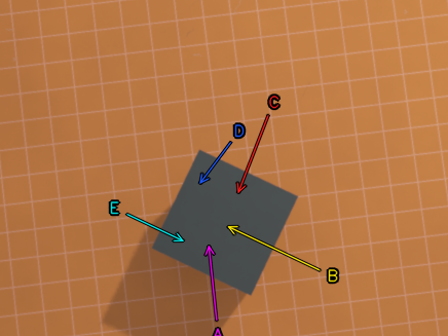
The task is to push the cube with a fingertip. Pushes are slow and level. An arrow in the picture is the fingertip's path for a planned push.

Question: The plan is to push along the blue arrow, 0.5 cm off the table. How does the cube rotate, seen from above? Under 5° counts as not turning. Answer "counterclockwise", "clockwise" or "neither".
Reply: counterclockwise
